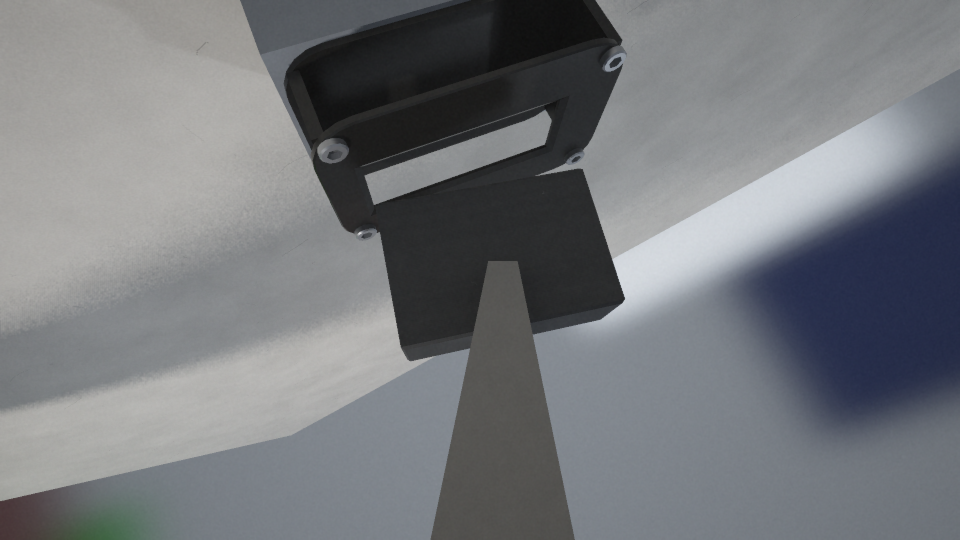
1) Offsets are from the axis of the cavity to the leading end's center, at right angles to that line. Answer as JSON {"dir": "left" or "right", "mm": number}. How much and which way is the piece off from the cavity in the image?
{"dir": "left", "mm": 2}
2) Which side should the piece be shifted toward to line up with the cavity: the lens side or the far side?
the far side
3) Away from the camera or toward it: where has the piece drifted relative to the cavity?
Toward it
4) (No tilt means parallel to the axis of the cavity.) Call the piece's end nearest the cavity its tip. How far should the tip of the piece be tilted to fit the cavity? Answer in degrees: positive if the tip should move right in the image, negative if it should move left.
-11°
